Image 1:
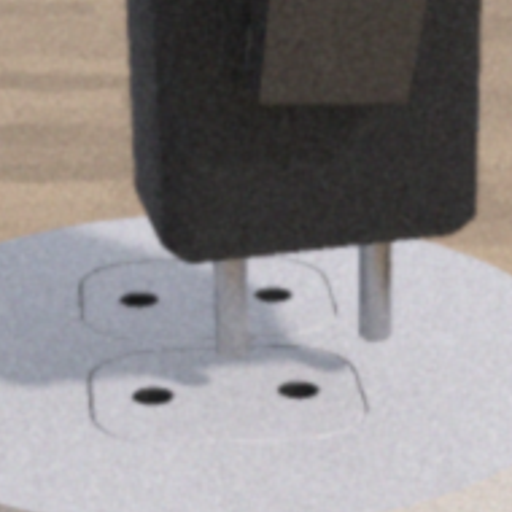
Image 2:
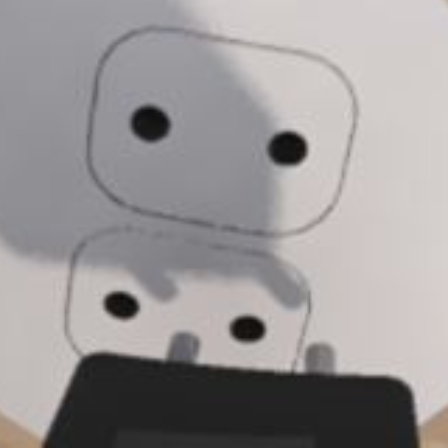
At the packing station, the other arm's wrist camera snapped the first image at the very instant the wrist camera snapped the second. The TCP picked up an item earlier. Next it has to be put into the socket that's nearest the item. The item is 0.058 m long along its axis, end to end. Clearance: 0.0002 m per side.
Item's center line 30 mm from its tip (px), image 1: (301, 128)
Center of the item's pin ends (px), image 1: (304, 345)
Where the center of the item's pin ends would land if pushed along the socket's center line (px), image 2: (254, 324)
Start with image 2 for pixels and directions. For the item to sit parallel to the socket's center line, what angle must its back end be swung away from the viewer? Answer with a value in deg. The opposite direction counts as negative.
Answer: -2
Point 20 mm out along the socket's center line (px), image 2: (165, 401)
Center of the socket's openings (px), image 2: (184, 318)
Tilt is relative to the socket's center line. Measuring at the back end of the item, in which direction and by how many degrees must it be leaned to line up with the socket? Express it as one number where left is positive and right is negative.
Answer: -2°
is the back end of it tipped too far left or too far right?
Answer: left
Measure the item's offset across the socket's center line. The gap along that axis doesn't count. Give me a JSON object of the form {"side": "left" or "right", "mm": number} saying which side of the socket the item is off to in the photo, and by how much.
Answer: {"side": "right", "mm": 10}
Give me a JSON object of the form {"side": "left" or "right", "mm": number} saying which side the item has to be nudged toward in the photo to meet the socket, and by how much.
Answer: {"side": "left", "mm": 10}
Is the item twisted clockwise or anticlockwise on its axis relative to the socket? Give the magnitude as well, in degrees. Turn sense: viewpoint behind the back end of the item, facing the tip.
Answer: Anticlockwise, 7°
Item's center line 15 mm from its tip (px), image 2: (243, 414)
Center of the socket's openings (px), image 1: (225, 393)
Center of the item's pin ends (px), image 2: (252, 347)
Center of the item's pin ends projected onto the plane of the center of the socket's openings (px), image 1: (303, 386)
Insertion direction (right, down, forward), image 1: [0.00, 0.90, 0.44]
